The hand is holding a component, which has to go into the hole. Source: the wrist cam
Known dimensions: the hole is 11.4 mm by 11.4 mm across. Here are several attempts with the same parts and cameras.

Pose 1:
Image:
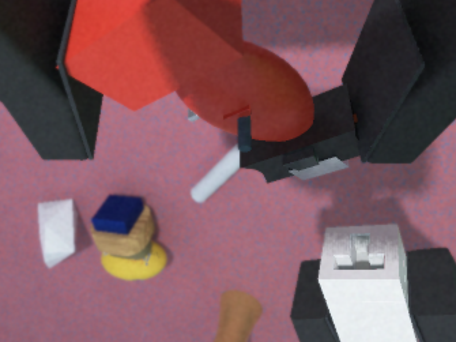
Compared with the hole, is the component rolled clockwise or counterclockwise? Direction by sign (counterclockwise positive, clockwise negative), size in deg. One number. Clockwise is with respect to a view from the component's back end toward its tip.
1

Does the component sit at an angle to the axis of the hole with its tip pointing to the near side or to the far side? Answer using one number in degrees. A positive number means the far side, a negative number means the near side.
29

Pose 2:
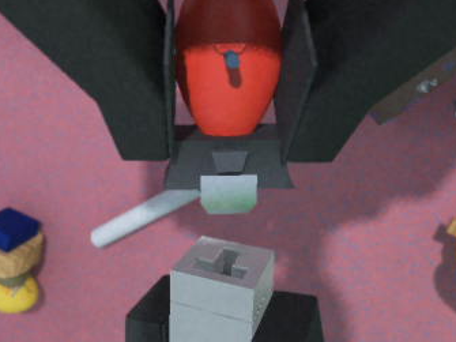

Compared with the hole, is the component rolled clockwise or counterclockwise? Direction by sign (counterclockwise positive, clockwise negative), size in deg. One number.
23

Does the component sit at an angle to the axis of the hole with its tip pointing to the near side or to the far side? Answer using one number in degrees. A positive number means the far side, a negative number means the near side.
6

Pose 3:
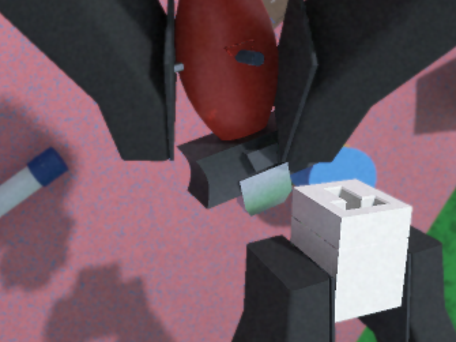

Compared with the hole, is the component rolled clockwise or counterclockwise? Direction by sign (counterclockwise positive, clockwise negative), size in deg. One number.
2

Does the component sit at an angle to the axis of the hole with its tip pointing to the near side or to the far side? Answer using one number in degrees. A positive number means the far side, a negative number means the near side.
9

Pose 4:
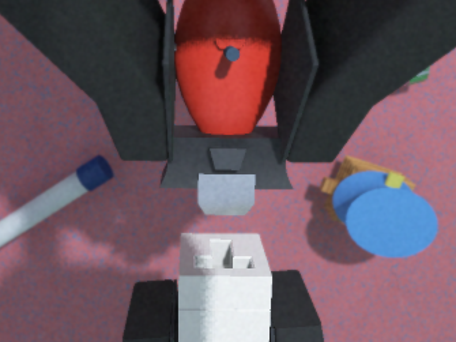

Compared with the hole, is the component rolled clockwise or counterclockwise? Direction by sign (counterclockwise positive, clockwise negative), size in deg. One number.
0

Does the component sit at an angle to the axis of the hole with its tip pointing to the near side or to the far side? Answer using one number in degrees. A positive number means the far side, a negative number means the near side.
0

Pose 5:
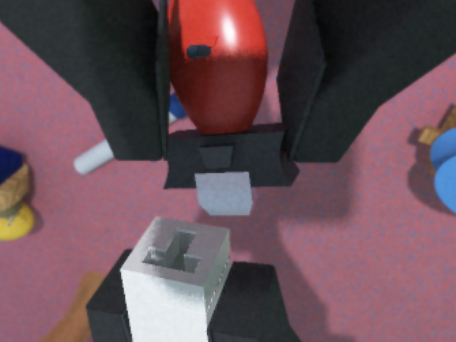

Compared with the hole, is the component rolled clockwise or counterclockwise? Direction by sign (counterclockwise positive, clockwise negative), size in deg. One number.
0

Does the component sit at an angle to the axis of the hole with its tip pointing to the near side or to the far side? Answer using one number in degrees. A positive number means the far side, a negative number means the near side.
-18

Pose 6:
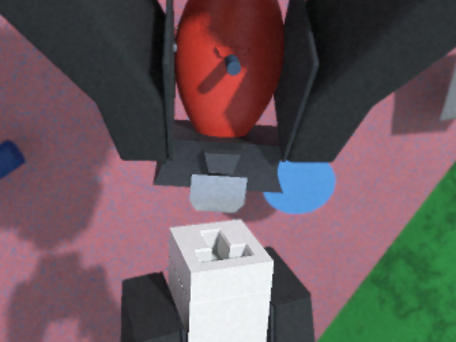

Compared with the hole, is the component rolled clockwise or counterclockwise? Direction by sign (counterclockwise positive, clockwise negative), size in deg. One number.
-17

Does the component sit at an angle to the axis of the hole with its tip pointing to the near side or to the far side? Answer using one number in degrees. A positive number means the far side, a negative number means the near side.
4

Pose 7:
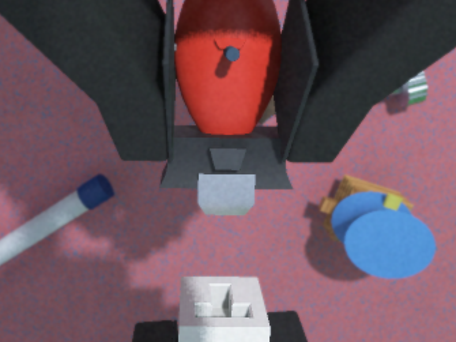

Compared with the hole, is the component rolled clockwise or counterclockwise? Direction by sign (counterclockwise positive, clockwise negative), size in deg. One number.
0

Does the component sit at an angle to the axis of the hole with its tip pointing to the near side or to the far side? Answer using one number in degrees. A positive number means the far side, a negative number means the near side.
0

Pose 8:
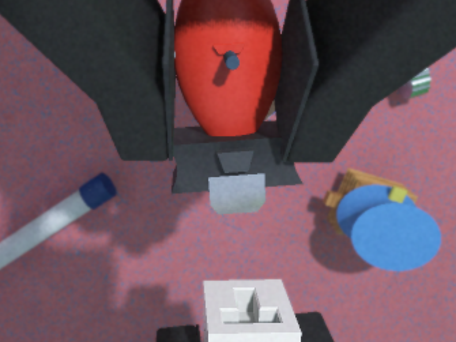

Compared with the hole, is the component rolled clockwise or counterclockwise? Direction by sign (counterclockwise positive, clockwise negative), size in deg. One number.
-2

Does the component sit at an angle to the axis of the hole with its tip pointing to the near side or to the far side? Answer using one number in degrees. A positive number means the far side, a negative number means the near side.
5
